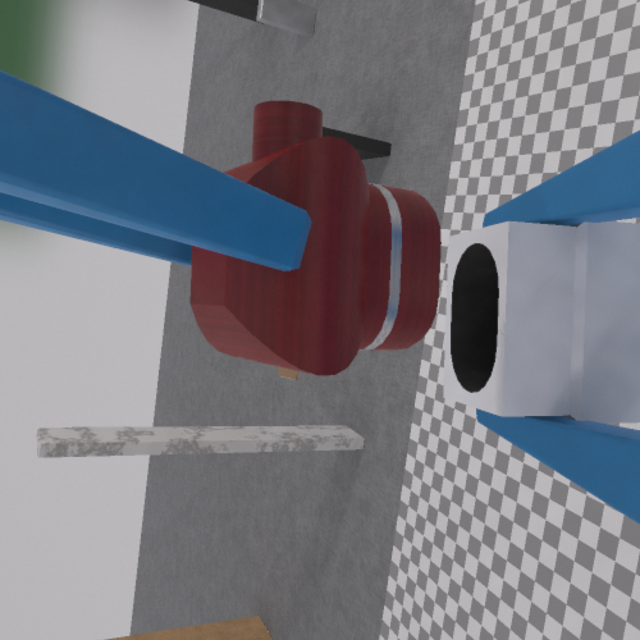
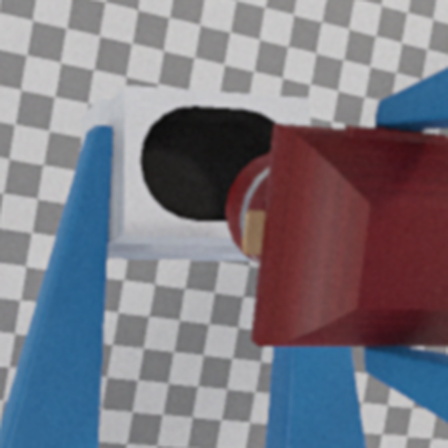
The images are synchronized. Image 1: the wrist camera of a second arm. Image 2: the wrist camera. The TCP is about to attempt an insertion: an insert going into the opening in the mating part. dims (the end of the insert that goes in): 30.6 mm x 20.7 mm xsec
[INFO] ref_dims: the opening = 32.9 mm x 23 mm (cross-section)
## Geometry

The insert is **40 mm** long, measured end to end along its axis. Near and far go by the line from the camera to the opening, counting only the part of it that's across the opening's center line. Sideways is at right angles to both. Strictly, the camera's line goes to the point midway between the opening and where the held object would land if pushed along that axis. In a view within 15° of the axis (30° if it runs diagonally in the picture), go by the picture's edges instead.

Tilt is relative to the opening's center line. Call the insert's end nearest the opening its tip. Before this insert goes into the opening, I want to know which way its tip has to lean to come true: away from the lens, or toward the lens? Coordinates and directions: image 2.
Toward the lens
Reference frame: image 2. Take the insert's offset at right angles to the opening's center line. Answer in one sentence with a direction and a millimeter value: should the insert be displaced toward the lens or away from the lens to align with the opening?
It should be displaced 3.4 mm toward the lens.
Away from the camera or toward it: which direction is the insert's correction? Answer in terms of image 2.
Toward the camera.
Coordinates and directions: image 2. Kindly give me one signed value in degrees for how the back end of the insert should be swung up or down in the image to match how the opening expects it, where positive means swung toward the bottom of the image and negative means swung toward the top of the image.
-16.1°
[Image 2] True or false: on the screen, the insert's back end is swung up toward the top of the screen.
False
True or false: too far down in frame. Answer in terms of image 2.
True
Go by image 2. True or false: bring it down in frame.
False
